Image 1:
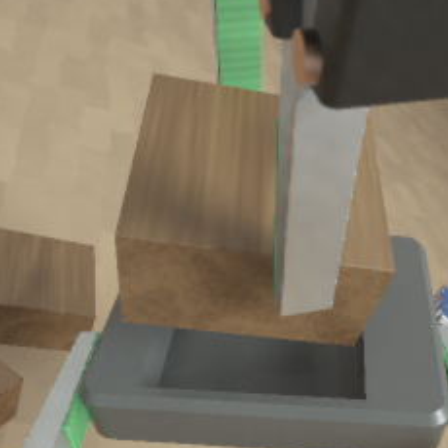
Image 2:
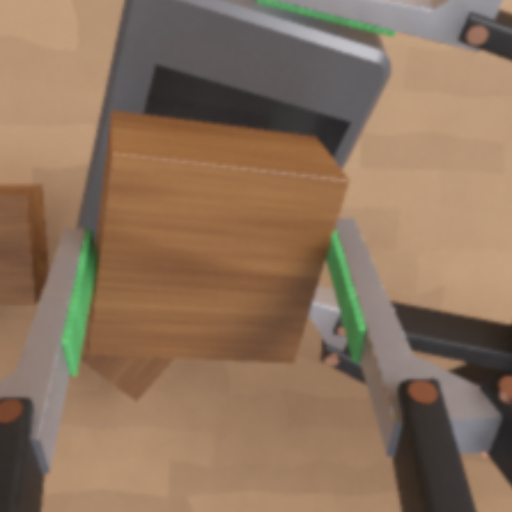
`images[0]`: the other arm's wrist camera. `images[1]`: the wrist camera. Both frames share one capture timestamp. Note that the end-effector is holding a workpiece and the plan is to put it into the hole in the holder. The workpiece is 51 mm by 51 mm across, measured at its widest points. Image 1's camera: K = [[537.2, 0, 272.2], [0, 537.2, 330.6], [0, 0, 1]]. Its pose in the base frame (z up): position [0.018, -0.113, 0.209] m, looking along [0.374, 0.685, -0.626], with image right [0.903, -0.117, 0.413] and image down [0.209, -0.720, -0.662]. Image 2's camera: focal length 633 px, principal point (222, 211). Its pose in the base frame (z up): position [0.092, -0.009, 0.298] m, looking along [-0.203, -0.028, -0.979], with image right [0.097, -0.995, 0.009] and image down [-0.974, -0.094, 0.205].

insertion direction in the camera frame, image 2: [0.03, -0.61, 0.79]
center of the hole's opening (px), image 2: (225, 174)
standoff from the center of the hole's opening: 16.1 mm
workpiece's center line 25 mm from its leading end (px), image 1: (261, 167)
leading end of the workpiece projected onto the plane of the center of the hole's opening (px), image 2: (202, 180)
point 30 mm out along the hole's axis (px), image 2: (221, 245)
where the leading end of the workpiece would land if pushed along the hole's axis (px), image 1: (248, 297)

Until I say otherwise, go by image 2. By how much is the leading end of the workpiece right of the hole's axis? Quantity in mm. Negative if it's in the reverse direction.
-6.2

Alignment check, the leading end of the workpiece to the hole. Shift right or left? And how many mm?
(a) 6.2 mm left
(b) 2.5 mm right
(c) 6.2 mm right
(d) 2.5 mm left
c

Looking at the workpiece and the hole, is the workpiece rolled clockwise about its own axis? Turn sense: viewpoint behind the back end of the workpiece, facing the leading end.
no

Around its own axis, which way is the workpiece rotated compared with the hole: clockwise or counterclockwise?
counterclockwise

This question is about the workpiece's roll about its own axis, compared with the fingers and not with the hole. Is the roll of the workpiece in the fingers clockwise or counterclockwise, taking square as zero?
clockwise

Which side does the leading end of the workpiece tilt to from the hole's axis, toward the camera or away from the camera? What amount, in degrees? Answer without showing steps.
away, 11°

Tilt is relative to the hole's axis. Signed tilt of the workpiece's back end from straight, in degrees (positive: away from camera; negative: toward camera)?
-11°
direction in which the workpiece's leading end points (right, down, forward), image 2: [-0.16, -0.46, 0.87]
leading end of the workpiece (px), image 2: (199, 216)

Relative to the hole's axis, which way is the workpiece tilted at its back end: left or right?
right
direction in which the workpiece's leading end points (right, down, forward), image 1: [-0.18, 0.56, 0.81]
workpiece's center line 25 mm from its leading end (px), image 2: (212, 268)

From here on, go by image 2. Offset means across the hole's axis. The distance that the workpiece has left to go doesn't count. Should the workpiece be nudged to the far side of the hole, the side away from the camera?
No

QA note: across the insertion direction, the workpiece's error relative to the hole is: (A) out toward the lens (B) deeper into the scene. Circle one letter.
B
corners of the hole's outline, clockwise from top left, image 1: (182, 246), (360, 252), (365, 399), (136, 386)
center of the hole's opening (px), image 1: (261, 312)
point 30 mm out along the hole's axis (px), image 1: (255, 214)
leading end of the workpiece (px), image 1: (245, 249)

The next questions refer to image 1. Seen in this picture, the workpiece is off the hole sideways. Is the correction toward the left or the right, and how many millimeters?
Toward the right, 3.0 mm

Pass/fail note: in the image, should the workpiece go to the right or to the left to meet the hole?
To the right

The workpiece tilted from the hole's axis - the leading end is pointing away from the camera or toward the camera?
away
